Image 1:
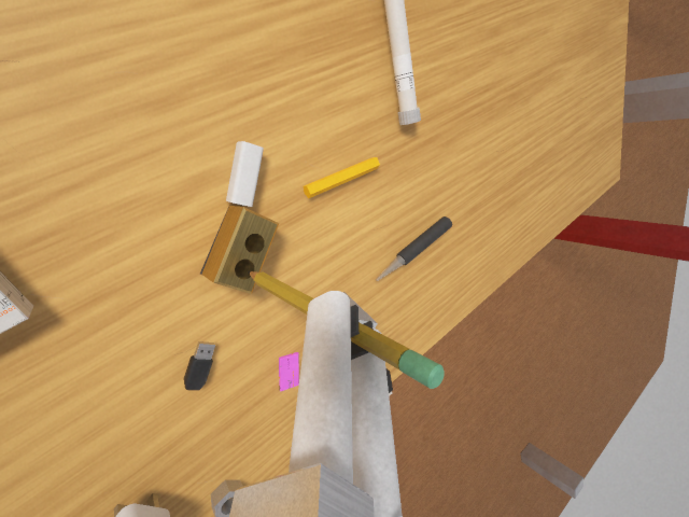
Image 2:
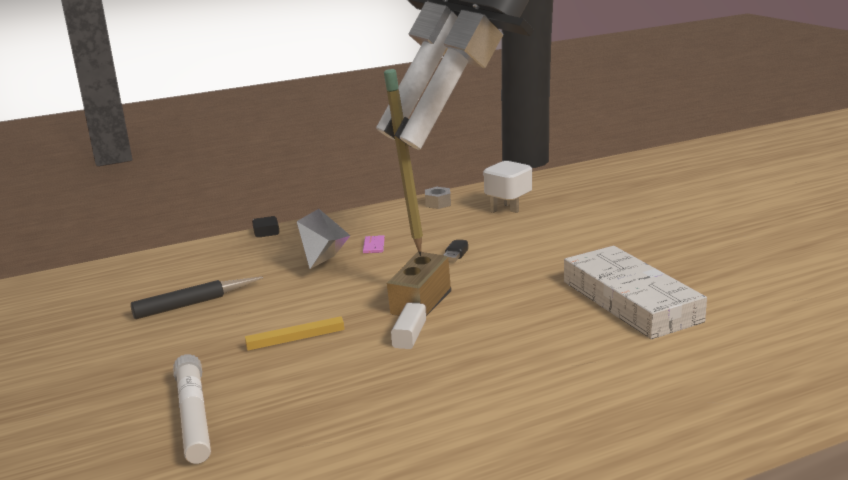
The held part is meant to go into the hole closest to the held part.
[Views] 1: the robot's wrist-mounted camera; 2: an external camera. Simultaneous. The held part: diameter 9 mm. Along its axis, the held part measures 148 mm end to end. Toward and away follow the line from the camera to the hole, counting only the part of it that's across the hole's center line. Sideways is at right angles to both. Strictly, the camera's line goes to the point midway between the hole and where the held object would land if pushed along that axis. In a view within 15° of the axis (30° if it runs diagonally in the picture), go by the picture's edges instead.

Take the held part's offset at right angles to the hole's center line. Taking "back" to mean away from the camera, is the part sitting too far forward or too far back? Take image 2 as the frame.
too far back
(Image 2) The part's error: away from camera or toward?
Away from the camera.
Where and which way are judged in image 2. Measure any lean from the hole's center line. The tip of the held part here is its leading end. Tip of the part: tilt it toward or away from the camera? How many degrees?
Away, 4°
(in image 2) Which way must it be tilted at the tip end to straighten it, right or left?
left
